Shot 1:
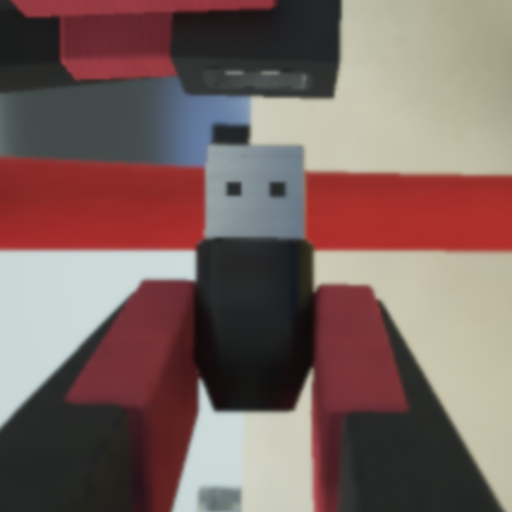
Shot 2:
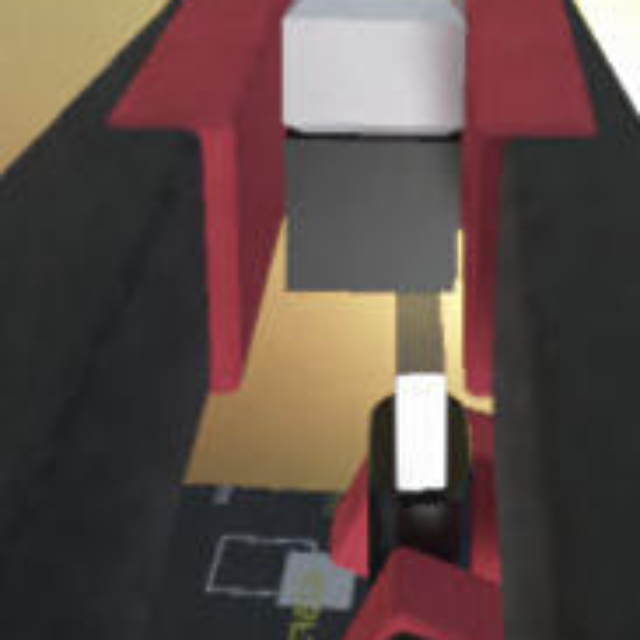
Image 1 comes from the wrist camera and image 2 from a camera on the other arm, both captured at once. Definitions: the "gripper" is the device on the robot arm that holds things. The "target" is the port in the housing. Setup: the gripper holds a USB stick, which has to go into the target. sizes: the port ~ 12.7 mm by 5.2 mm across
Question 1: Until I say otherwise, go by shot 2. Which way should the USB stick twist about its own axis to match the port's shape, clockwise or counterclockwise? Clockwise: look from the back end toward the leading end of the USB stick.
counterclockwise
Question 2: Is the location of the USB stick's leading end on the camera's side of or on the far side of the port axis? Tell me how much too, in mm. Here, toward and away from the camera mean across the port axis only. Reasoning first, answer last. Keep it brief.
Shot 2: leading end at [419, 329], port at [378, 225]
Shot 1: leading end at [255, 149], port at [257, 79]
Let g be the gap along the axis, d the offset away from shot 2's camera, and s the offset to the right in shot 2
s ≈ 3.8 mm
In shot 2 it looks 9.1 mm out along the axis: 0.87 g - 0.49 d + 0.01 s = 9.1
In shot 1 it looks 0.1 mm across the axis (right is positive): 1.0 d - 0.03 s = 0.1
Solving: g = 10.5 mm, d = 0.2 mm
=> far side, 0.2 mm
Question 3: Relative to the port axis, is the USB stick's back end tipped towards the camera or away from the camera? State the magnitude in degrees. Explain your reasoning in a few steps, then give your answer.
Leading end at [419, 329]
20 mm back along its center line: [419, 510]
If it were straight, that would be at [413, 516]
The difference has a component of 5.2 px away from the camera
At about 8.17 px/mm, that's 5.2 / 8.17 = 0.6 mm
Its back end leans asin(0.6 / 20) = 2° that way, so its leading end points towards the camera
=> away, 2°
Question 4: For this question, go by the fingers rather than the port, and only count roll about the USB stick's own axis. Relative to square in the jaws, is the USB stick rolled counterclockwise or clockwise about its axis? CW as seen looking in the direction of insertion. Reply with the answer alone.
clockwise
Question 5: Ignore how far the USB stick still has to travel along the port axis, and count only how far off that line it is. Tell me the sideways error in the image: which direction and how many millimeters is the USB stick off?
Right, 3.8 mm
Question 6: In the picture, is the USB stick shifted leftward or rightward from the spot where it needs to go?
It's shifted rightward.
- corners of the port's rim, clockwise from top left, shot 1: [207, 70], [305, 74], [305, 88], [211, 85]
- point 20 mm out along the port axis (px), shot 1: [251, 228]
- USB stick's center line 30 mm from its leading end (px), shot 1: [254, 393]
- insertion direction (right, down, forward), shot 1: [0.03, -0.99, 0.13]
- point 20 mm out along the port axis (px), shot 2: [375, 421]
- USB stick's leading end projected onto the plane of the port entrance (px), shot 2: [422, 223]
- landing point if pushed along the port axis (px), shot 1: [258, 68]
